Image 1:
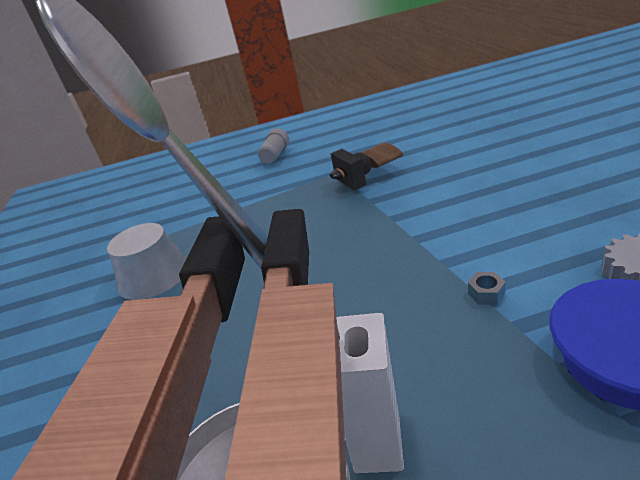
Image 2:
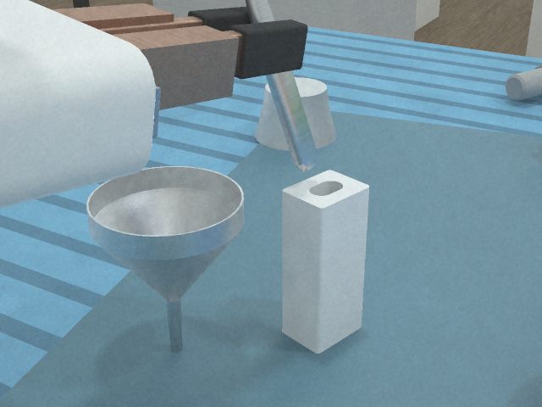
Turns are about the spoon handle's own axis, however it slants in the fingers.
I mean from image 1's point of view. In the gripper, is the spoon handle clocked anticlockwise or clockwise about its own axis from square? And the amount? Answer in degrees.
6.0° anticlockwise
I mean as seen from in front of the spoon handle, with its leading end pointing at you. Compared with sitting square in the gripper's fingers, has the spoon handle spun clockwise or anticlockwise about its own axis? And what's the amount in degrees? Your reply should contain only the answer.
6.0° clockwise
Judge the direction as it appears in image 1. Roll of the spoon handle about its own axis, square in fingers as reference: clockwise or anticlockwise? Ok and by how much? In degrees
6.0° anticlockwise
